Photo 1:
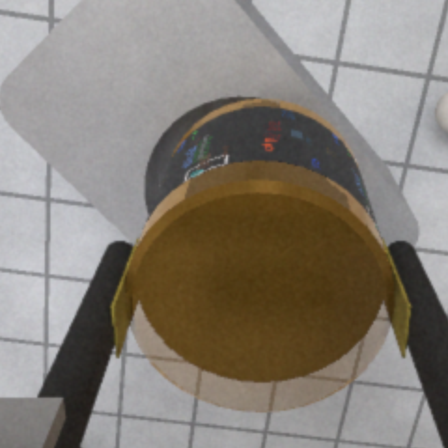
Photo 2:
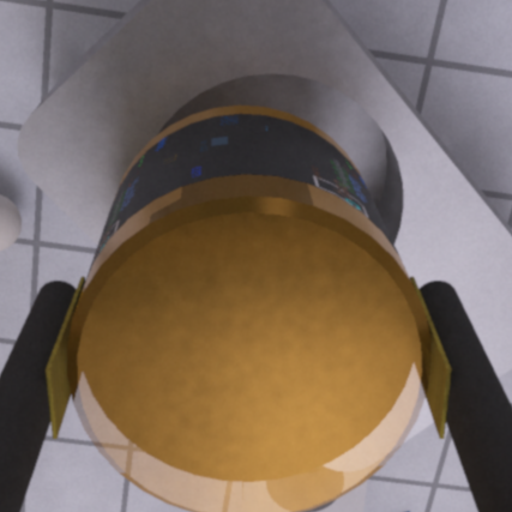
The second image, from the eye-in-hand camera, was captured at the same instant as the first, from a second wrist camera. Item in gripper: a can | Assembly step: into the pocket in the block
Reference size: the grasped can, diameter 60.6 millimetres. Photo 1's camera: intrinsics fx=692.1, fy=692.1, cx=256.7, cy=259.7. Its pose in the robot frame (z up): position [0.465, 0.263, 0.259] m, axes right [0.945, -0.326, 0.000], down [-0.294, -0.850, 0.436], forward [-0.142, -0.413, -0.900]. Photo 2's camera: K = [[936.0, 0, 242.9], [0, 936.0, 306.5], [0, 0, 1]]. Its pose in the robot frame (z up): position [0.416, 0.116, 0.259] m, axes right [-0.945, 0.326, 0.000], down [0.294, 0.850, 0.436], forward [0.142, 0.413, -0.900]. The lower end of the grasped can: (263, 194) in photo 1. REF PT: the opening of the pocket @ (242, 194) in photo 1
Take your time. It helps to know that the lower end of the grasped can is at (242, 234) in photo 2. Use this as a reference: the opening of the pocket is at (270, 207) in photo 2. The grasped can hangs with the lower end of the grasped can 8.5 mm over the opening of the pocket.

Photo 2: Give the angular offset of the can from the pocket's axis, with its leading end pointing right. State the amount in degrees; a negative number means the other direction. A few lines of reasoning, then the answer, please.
Leading end at (242, 234)
50 mm back along its center line: (247, 326)
If it were straight, that would be at (241, 333)
The difference has a component of 5.7 px right
At about 5.45 px/mm, that's 5.7 / 5.45 = 1.0 mm
Its back end leans asin(1.0 / 50) = 1° that way, so its leading end points left
Final answer: -1
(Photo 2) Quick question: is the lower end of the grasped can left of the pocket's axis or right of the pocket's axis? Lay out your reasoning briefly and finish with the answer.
Leading end at (242, 234), pocket at (270, 207)
Gap along the axis ≈ 8.5 mm
Pushed straight in, it lands at (242, 221)
Its miss has a component of 28.5 px left
Scale that way ≈ 4.18 px/mm
Offset = 28.5 / 4.18 = 6.8 mm
Final answer: left
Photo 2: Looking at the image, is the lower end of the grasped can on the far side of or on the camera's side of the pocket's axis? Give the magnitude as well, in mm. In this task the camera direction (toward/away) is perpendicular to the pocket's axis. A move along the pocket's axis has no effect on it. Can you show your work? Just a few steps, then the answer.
Photo 2: leading end at (242, 234), pocket at (270, 207)
Photo 1: leading end at (263, 194), pocket at (242, 194)
Let g be the gap along the axis, d the offset away from photo 2's camera, and s the offset to the right in photo 2
s ≈ -6.8 mm
In photo 2 it looks 5.5 mm out along the axis: 0.34 g + 0.94 d + 0.04 s = 5.5
In photo 1 it looks -0.6 mm out along the axis: 0.35 g - 0.93 d + 0.09 s = -0.6
Solving: g = 8.3 mm, d = 3.1 mm
Final answer: far side, 3.1 mm
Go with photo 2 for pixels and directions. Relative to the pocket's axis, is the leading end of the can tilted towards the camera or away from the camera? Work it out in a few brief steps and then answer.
Leading end at (242, 234)
50 mm back along its center line: (247, 326)
If it were straight, that would be at (241, 333)
The difference has a component of 6.8 px towards the camera
At about 4.85 px/mm, that's 6.8 / 4.85 = 1.4 mm
Its back end leans asin(1.4 / 50) = 2° that way, so its leading end points away from the camera
Final answer: away
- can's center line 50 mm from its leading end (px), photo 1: (260, 270)
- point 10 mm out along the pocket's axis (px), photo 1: (241, 205)
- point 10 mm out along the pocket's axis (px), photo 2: (271, 222)
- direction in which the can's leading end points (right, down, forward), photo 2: [-0.02, -0.41, 0.91]
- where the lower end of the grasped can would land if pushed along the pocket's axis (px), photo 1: (262, 184)
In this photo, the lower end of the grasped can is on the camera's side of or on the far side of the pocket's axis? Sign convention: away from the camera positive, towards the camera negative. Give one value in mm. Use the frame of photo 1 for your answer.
-3.5
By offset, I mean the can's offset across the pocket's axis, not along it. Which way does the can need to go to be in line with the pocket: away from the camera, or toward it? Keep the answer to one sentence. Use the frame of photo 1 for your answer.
It needs to go away from the camera.
